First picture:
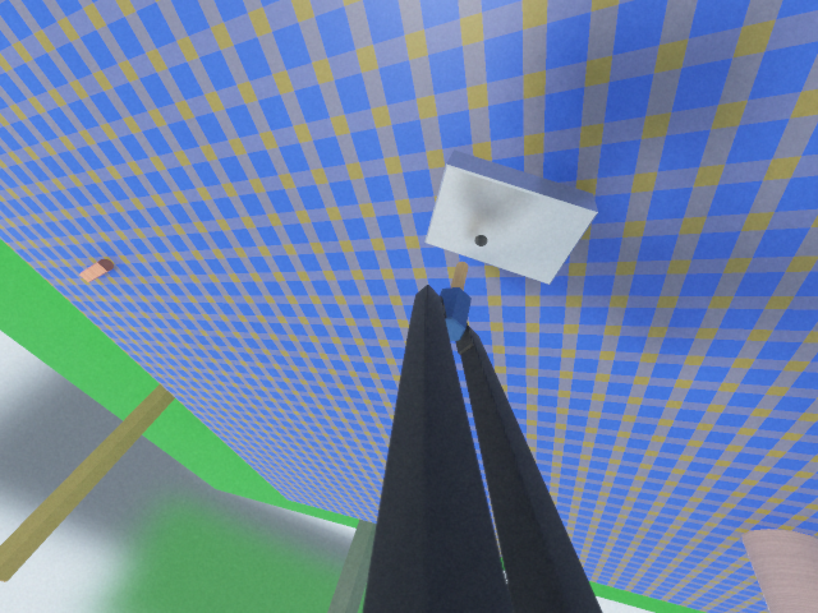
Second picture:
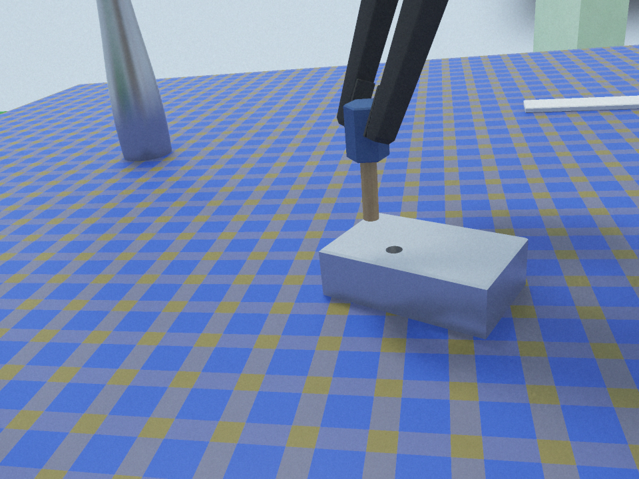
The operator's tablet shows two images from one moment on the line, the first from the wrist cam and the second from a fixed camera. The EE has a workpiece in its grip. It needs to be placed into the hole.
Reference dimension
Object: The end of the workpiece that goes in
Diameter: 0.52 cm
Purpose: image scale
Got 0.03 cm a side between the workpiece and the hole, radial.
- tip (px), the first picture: (462, 266)
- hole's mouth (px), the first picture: (481, 240)
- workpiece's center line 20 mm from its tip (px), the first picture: (454, 297)
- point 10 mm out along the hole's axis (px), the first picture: (478, 252)
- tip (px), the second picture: (371, 218)
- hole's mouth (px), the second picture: (394, 249)
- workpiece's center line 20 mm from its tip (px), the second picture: (368, 159)
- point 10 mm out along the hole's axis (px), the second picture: (392, 222)
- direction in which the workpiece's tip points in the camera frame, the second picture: [0.09, 0.89, 0.45]
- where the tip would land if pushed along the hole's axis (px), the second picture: (373, 255)
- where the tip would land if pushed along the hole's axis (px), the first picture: (467, 249)
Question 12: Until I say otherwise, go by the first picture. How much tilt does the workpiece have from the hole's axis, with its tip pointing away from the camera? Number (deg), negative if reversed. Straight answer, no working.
-1
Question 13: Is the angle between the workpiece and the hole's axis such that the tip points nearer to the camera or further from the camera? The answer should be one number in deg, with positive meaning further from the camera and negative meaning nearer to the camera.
-1
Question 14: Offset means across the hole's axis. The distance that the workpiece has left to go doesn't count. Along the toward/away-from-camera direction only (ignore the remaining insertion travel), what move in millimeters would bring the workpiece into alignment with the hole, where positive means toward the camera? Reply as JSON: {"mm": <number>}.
{"mm": 6.0}
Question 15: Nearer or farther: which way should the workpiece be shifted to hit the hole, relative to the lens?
Nearer
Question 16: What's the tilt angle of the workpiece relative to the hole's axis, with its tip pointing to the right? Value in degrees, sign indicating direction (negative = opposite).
-1
